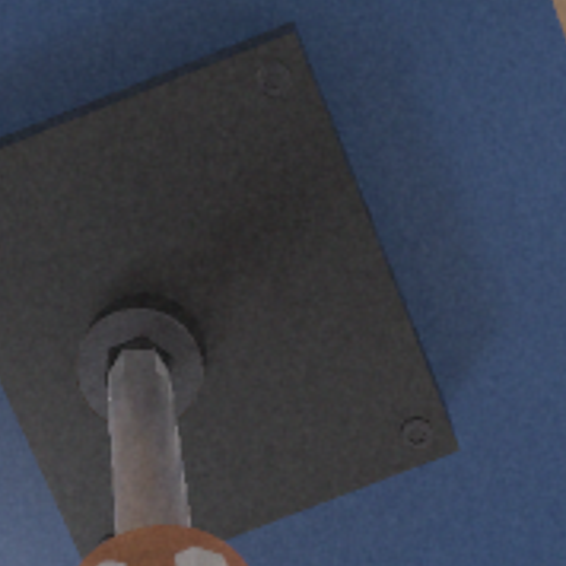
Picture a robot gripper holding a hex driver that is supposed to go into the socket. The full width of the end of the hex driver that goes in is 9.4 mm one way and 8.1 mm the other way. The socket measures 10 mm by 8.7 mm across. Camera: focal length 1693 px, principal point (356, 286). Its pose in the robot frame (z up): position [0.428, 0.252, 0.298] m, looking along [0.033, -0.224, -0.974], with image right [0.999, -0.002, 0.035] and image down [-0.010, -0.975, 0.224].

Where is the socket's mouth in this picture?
(138, 370)
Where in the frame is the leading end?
(138, 372)
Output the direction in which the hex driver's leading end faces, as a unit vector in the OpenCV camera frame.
[-0.16, -0.33, 0.93]
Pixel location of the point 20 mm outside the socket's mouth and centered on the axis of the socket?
(126, 409)
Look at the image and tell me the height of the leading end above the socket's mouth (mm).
0.8 mm
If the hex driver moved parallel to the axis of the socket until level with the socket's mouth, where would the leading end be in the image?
(138, 371)
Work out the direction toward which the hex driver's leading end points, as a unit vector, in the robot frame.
[-0.12, 0.11, -0.99]
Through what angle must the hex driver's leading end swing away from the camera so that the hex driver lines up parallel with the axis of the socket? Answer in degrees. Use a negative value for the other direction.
+4
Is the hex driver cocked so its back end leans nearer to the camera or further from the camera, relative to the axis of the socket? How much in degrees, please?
Further, 4 degrees
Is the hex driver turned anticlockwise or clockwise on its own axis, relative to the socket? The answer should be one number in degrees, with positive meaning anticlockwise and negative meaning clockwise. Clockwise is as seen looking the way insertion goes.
-22
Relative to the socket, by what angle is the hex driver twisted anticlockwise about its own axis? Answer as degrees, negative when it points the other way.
-22
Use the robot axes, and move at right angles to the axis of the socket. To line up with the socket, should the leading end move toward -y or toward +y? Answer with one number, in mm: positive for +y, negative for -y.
+0.1
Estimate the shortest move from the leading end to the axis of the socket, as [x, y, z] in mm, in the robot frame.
[0.0, 0.1, 0.0]
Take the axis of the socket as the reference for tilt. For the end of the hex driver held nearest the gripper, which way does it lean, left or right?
right
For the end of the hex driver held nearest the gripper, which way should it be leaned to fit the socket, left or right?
left
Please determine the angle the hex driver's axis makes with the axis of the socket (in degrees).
9 degrees
